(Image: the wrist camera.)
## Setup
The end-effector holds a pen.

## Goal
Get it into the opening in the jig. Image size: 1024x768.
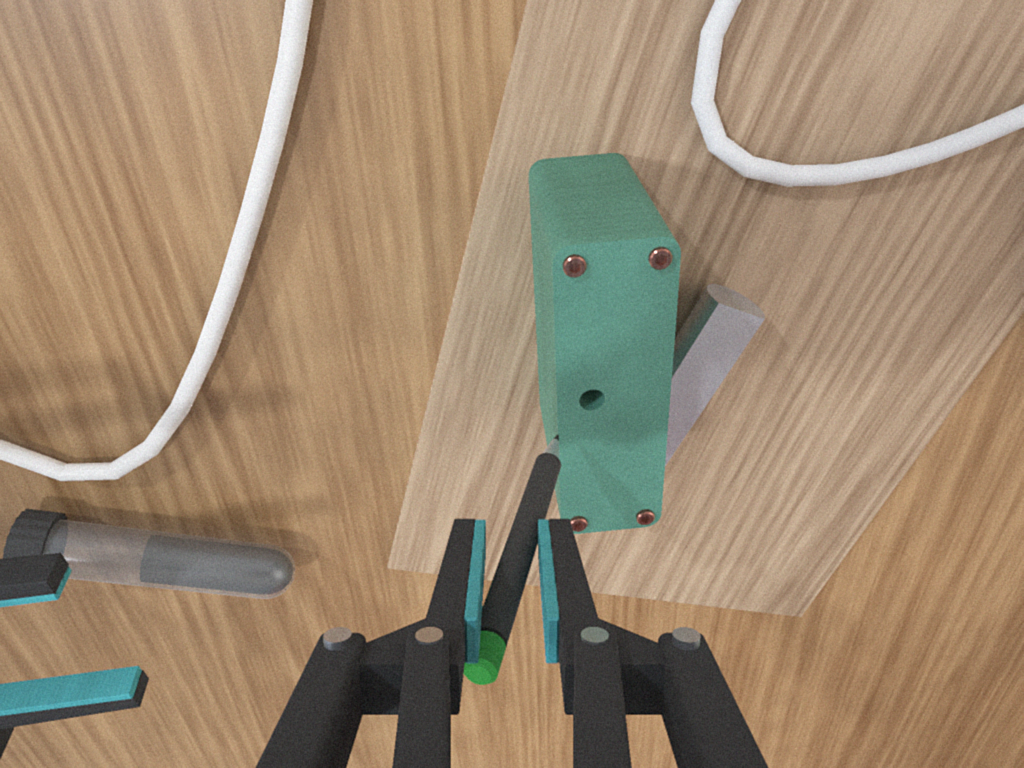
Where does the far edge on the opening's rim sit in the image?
(594, 410)
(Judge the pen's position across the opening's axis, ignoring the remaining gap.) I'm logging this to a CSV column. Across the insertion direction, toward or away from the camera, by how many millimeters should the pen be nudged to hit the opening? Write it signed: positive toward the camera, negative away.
4
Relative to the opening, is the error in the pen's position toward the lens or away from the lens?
Away from the lens
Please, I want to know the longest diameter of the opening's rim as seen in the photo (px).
26 px
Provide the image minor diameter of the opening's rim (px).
21 px
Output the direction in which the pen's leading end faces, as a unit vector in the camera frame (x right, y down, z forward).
[0.23, -0.47, 0.86]
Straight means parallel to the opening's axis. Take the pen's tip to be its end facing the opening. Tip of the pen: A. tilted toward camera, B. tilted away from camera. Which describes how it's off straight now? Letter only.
B
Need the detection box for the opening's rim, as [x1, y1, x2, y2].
[579, 389, 605, 410]
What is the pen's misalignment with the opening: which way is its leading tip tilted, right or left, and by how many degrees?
Right, 15 degrees
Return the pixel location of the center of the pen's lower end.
(557, 435)
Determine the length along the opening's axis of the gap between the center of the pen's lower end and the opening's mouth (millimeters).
7 mm
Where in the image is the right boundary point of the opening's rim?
(605, 397)
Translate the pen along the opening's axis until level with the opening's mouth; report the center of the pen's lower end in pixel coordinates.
(554, 420)
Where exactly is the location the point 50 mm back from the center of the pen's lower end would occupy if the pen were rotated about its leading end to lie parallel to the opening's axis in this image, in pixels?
(584, 572)
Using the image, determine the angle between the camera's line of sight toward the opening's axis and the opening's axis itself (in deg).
38°
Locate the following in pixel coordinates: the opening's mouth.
(592, 400)
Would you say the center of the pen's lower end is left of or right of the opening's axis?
Left
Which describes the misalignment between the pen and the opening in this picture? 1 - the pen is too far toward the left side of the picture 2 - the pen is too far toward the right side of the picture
1
